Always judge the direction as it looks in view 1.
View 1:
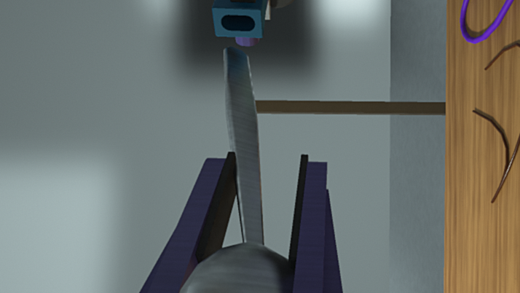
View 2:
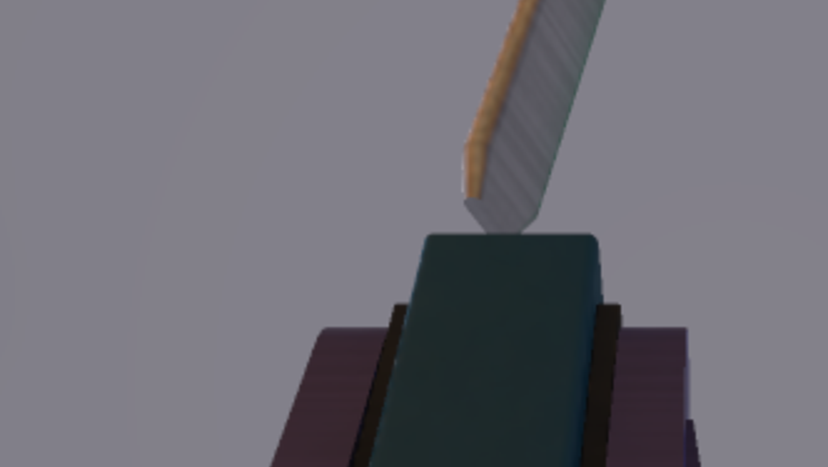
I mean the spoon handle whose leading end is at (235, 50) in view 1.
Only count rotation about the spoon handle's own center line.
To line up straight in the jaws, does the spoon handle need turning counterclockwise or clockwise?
counterclockwise
